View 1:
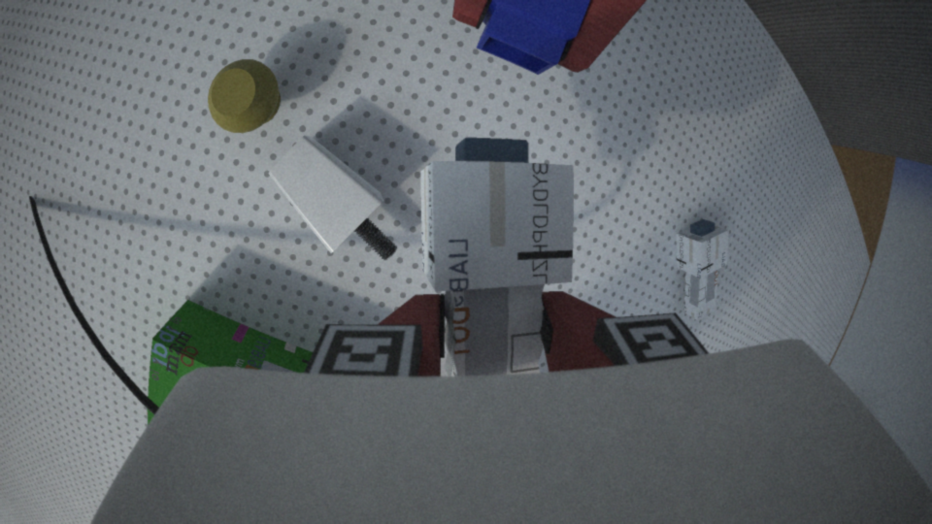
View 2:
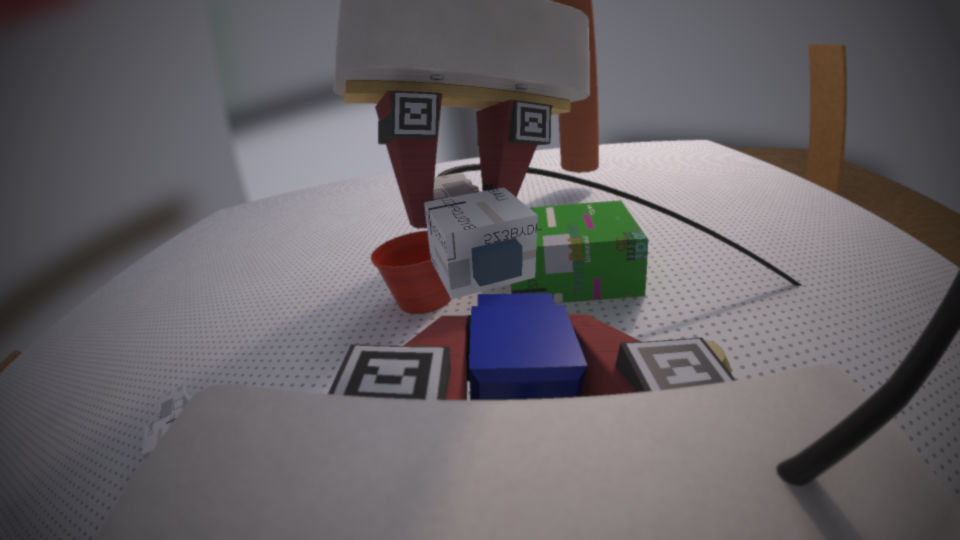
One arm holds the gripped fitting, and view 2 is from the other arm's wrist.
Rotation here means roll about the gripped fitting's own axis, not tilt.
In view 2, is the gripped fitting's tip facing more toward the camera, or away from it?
toward
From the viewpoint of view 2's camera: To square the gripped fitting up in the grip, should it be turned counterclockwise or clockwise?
clockwise
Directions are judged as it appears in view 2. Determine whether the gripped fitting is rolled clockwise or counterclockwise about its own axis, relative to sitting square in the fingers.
counterclockwise
